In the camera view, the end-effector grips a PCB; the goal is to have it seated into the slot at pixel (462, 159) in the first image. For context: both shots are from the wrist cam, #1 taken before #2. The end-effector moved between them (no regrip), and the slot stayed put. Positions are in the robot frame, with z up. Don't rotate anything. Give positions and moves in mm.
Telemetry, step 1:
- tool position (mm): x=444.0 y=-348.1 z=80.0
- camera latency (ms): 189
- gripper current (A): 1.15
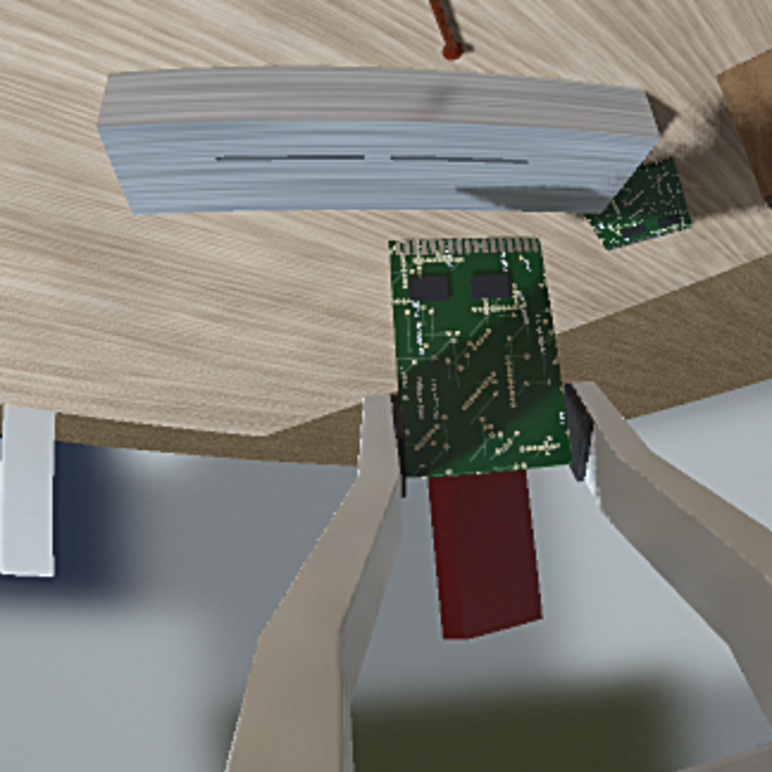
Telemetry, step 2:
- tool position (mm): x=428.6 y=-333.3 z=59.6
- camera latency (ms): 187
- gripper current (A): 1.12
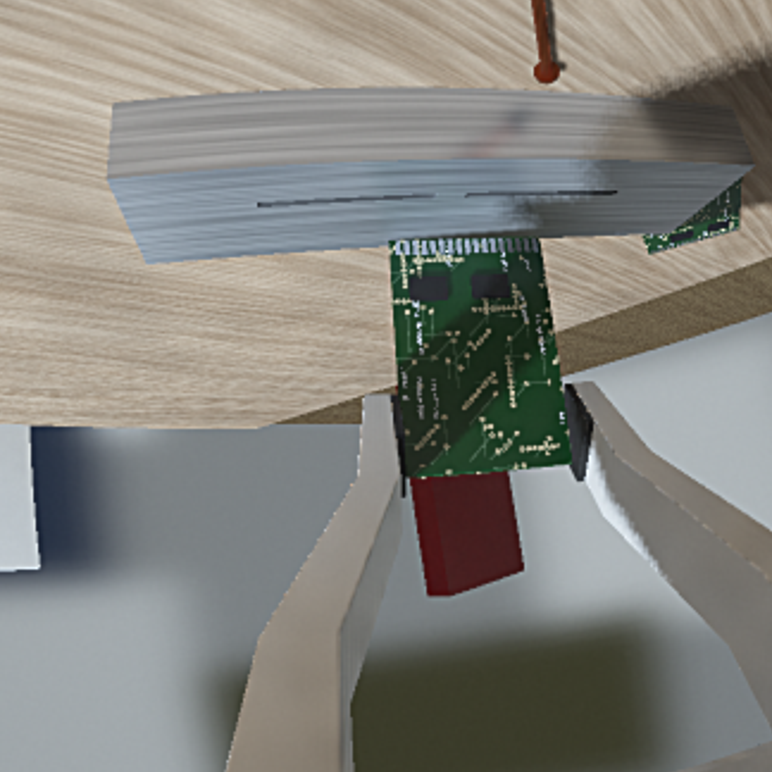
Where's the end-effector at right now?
x=428.6 y=-333.3 z=59.6
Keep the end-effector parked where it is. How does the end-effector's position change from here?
x=0.0 y=0.0 z=0.0
